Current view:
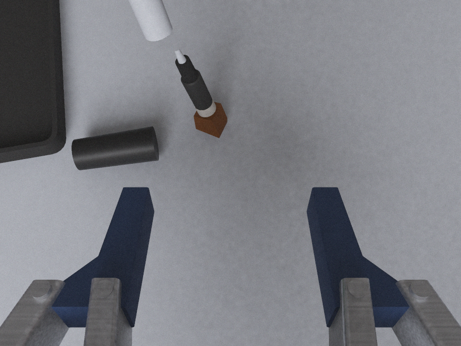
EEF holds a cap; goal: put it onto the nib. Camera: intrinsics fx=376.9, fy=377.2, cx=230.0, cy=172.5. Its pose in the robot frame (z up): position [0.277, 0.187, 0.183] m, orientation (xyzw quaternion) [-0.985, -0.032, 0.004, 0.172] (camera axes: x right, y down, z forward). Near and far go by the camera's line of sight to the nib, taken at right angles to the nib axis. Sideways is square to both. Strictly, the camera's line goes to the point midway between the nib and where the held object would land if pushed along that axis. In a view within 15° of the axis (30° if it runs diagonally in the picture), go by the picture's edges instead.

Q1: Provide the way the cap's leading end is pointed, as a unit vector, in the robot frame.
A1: [0.24, -0.27, -0.93]

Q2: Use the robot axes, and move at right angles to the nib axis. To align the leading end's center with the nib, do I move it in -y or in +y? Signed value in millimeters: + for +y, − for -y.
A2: 0

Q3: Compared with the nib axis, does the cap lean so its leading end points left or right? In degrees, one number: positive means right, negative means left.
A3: -5

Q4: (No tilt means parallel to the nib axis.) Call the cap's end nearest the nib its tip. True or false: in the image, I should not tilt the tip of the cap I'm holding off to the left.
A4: True

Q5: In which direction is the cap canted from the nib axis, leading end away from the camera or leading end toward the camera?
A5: toward

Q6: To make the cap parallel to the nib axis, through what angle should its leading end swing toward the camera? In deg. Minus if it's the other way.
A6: -9

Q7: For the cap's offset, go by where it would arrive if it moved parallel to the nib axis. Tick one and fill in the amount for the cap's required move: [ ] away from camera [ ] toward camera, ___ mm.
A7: Toward camera, 1 mm

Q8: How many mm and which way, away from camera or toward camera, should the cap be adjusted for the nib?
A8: 1 mm toward the camera.

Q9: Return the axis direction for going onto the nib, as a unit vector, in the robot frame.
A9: [0.25, -0.09, -0.97]

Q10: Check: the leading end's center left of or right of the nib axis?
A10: left
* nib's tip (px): [176, 49]
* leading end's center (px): [158, 32]
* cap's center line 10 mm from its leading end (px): [148, 8]
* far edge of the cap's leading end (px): [155, 26]
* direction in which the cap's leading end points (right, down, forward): [0.22, 0.59, 0.78]
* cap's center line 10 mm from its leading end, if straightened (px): [147, 11]
